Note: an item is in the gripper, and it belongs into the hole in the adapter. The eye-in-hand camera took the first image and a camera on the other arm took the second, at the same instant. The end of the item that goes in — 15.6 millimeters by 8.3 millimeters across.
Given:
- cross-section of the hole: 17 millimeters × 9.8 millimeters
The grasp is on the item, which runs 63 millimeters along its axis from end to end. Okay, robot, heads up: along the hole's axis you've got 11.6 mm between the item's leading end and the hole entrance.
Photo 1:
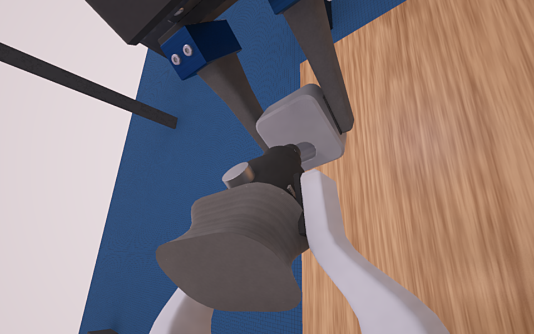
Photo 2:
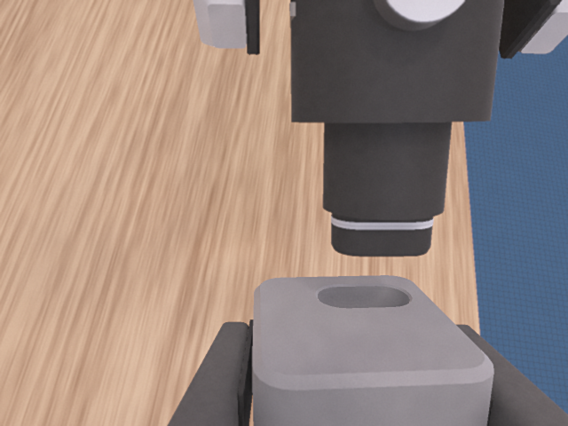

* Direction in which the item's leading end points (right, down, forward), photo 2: [0.01, 0.97, 0.24]
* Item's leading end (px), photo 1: [284, 154]
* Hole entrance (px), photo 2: [363, 294]
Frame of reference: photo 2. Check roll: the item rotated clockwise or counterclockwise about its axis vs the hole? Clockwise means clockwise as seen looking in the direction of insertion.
Clockwise
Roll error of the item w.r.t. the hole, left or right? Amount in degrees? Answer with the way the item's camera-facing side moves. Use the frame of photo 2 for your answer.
5° left
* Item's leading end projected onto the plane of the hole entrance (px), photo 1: [290, 141]
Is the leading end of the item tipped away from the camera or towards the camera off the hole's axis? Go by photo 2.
Away
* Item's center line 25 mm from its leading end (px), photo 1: [267, 188]
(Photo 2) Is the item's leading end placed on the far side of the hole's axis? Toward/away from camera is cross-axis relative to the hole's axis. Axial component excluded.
No
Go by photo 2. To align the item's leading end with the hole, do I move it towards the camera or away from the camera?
Away
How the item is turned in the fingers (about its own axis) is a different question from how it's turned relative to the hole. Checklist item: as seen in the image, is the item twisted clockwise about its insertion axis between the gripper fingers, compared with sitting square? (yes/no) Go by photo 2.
Yes
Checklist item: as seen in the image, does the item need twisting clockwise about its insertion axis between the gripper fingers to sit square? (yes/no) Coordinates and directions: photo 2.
No
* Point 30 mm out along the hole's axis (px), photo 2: [371, 130]
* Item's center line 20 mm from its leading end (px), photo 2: [386, 119]
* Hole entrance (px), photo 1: [299, 154]
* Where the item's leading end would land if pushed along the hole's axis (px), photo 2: [375, 314]
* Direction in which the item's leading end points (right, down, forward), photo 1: [0.31, -0.54, 0.78]
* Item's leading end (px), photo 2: [379, 248]
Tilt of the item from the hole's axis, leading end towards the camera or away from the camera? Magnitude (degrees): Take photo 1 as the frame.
2° away
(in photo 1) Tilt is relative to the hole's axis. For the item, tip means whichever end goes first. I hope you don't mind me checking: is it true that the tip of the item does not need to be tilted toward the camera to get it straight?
No
